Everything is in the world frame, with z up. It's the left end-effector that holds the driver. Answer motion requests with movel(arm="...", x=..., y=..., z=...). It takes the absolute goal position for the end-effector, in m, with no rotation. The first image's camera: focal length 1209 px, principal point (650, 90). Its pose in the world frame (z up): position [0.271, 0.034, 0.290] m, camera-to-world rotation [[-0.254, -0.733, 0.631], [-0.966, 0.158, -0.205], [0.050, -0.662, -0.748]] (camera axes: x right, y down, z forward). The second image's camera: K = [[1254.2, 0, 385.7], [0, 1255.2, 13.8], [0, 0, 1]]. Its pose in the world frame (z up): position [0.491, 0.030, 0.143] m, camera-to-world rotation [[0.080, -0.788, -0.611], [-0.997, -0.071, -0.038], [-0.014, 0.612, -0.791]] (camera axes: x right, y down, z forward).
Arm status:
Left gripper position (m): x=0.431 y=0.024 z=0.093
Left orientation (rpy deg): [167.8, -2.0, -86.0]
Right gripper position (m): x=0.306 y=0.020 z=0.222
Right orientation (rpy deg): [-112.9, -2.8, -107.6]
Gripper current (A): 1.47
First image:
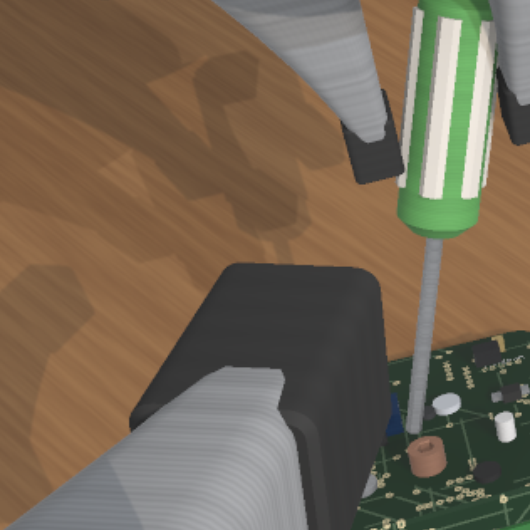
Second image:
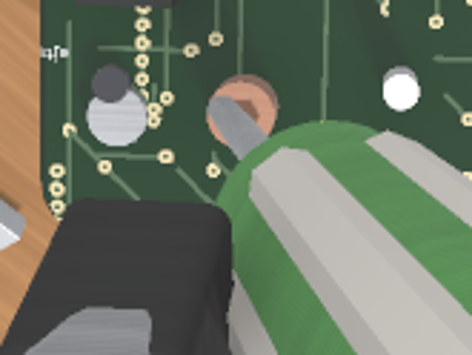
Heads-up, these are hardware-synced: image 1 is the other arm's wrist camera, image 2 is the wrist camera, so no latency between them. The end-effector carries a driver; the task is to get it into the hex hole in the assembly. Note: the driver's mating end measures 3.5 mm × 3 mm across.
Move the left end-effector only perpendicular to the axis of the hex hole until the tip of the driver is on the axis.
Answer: movel(arm="left", x=0.430, y=0.022, z=0.094)
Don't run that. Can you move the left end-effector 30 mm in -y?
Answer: movel(arm="left", x=0.431, y=-0.006, z=0.093)
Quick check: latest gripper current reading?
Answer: 1.47 A
